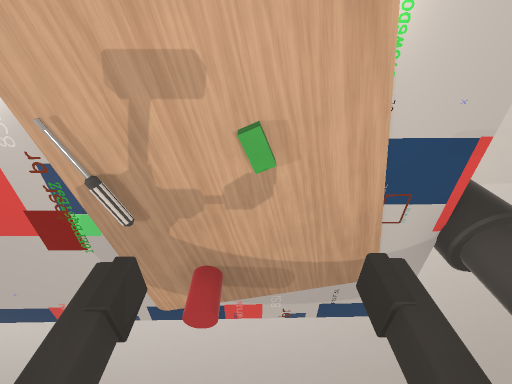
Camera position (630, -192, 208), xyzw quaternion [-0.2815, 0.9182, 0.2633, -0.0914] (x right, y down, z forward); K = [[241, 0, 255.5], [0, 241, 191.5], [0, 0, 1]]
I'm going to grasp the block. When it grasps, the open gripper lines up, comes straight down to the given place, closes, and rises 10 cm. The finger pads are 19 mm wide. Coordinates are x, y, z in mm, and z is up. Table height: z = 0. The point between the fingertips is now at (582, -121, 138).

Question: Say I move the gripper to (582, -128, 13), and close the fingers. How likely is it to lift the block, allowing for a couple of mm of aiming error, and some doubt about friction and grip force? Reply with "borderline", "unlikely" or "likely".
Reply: borderline

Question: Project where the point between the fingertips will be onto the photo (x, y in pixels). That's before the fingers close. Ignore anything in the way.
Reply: (255, 148)

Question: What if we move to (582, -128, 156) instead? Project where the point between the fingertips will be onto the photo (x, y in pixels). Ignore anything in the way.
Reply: (262, 302)

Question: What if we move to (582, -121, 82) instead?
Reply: (251, 198)
